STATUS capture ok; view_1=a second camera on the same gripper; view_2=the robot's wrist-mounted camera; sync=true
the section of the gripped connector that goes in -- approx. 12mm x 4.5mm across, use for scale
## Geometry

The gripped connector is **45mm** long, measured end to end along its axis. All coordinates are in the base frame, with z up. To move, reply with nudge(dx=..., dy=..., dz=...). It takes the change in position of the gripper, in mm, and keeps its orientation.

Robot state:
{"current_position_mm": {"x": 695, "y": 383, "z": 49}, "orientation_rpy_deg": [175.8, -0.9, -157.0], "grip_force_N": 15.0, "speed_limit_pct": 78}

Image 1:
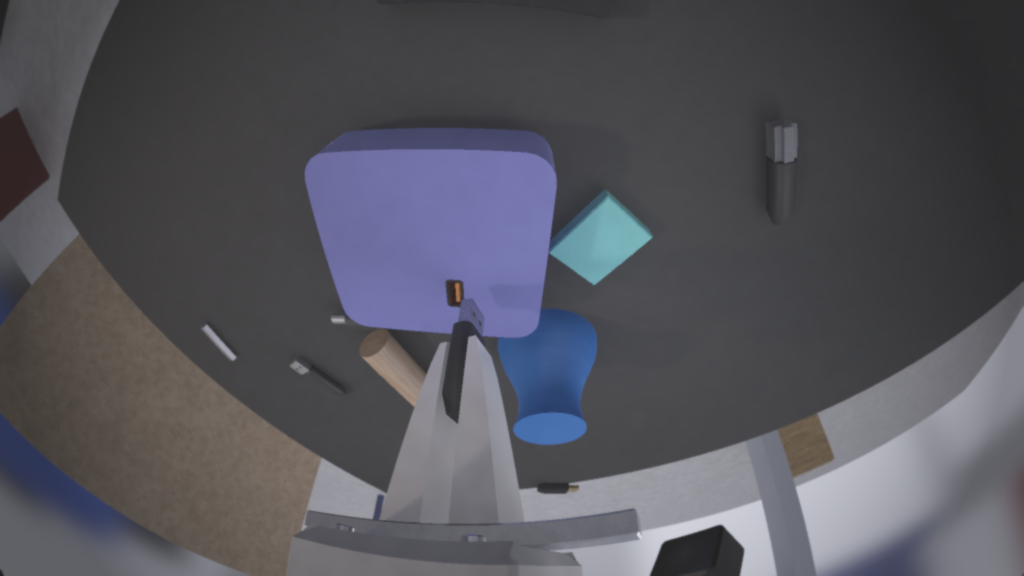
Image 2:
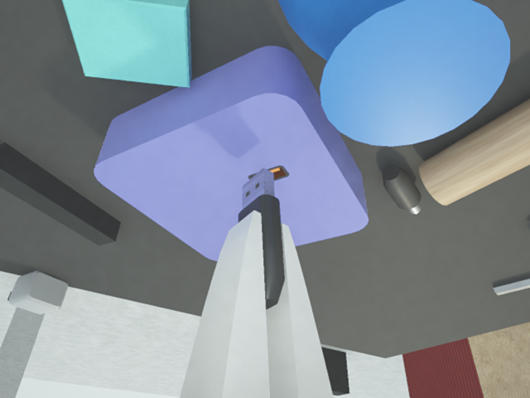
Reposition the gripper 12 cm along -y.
nudge(dx=0, dy=-120, dz=0)
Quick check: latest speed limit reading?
78%
